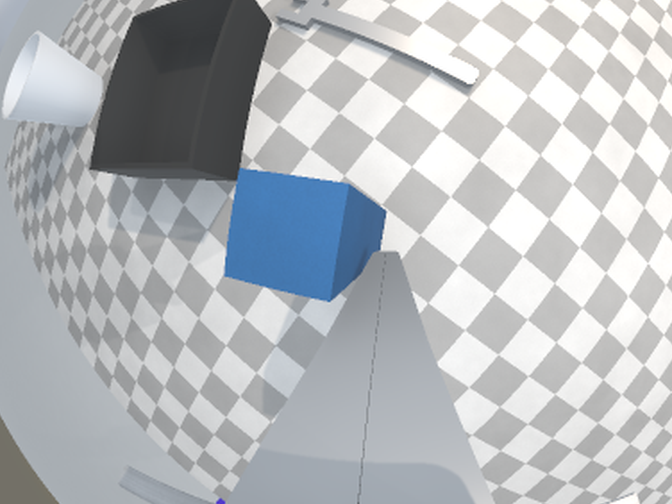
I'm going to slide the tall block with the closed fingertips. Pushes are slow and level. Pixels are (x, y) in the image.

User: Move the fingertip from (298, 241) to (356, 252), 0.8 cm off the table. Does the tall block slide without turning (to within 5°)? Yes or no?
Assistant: No
